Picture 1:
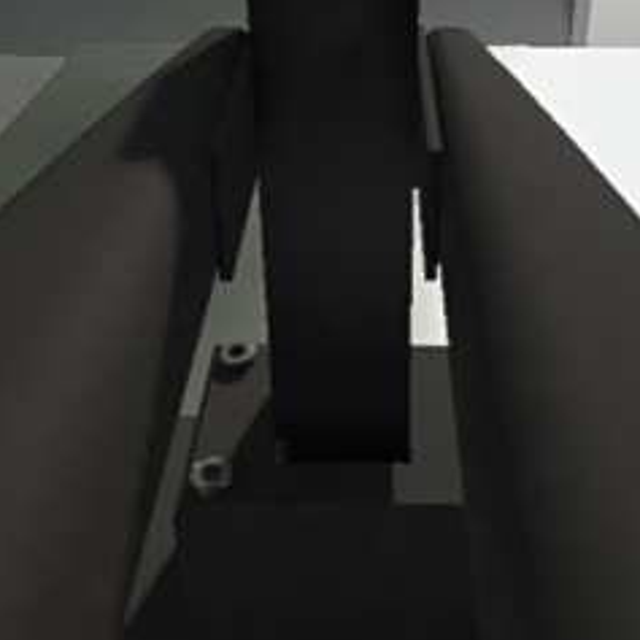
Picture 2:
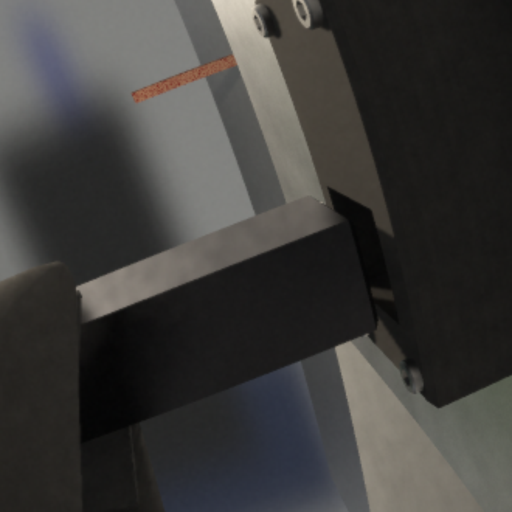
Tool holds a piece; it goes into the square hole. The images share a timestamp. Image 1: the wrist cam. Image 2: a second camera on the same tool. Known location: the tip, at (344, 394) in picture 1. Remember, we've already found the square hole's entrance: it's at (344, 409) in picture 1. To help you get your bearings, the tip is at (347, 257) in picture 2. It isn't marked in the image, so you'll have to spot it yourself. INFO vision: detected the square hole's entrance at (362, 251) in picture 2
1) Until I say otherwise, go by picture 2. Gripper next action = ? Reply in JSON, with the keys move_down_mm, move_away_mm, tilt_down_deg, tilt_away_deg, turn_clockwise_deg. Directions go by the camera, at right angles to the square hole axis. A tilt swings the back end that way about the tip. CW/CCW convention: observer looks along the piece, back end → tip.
{"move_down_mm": 0.1, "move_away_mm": -0.3, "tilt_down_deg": 0, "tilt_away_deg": 0, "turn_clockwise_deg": 0}
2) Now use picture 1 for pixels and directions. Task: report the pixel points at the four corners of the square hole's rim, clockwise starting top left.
(285, 362), (407, 362), (411, 463), (271, 463)
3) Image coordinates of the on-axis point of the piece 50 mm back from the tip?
(339, 145)
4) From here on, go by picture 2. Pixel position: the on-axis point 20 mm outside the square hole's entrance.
(270, 288)
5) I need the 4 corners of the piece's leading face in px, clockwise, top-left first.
(317, 199), (353, 222), (378, 319), (342, 285)
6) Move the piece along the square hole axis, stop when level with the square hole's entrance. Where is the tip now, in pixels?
(362, 251)
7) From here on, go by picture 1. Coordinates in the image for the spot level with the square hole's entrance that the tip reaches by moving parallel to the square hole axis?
(344, 407)
